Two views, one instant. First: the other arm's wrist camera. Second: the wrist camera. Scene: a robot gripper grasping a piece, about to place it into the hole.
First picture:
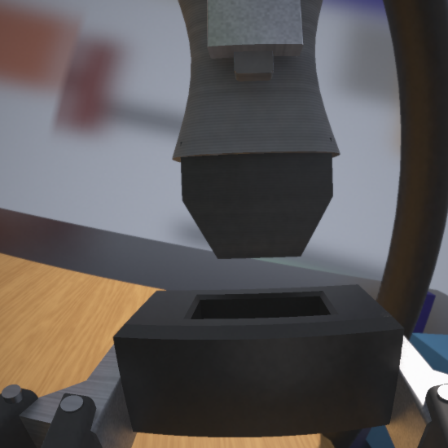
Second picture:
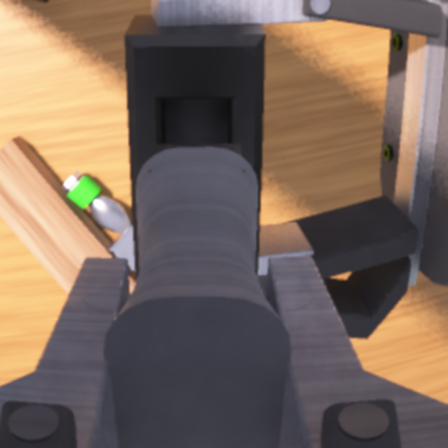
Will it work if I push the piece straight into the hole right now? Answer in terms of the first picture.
Yes. It's lined up and straight, so guide it straight in.

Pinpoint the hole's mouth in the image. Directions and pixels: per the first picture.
[260, 304]

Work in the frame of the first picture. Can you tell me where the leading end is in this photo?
[259, 254]

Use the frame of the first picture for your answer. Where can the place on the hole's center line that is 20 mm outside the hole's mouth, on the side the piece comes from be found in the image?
[257, 215]

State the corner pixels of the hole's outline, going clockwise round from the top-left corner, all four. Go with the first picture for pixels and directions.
[199, 295], [319, 292], [332, 312], [188, 317]

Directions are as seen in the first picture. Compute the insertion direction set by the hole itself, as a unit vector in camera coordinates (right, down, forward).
[0.03, 0.99, 0.13]

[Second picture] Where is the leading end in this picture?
[197, 191]

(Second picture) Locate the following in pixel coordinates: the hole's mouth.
[197, 168]

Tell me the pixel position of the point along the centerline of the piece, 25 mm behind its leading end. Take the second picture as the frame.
[197, 257]

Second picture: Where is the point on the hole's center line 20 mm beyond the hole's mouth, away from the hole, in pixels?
[197, 210]

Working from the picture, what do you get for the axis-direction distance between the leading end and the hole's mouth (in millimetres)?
12

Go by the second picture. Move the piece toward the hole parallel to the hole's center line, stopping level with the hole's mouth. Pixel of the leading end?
[197, 168]

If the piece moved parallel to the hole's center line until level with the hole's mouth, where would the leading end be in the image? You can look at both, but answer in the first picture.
[260, 304]
